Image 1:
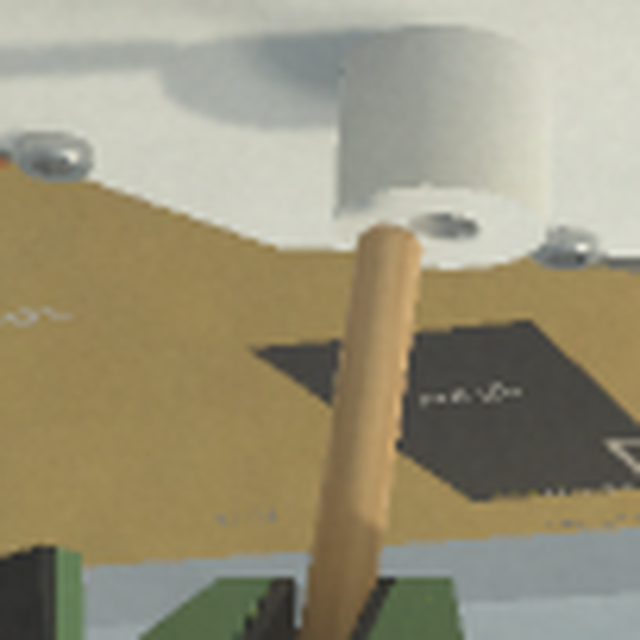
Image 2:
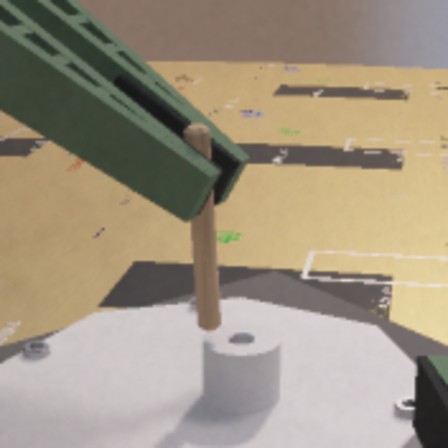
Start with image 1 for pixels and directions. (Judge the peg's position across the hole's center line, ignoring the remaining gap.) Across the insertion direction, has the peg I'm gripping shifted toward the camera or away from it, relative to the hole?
It has shifted toward the camera.

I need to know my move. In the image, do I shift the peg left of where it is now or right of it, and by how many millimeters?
Right of it, 3.9 mm

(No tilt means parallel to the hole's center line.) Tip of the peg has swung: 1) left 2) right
2

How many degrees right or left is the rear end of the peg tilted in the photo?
5° left.
